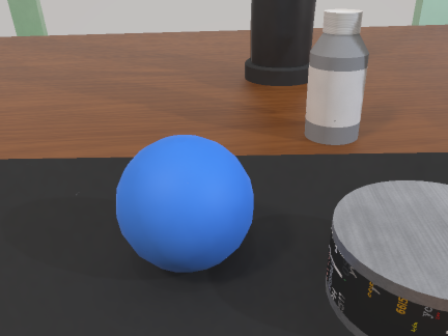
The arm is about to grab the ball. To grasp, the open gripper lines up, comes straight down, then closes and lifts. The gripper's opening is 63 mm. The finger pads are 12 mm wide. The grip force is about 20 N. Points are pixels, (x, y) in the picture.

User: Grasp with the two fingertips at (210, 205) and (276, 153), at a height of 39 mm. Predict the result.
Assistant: A finger hits the ball on the way in.
